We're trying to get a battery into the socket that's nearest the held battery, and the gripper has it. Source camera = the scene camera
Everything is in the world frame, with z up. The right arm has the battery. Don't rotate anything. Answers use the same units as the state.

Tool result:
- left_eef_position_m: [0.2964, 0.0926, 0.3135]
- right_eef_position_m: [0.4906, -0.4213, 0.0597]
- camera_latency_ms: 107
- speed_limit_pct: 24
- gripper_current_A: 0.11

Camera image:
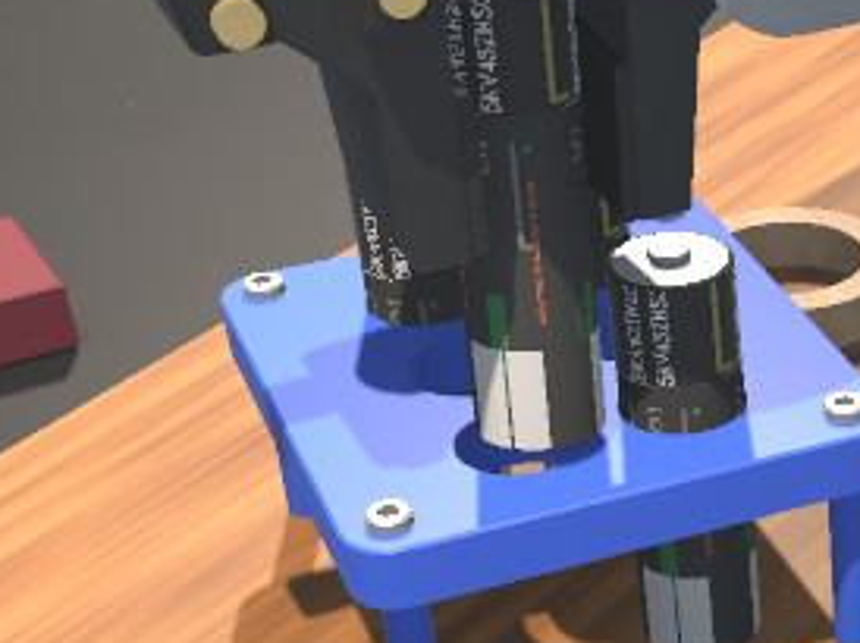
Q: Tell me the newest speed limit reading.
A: 24%
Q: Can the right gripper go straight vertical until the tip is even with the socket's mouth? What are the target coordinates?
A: [0.4906, -0.4213, 0.0576]
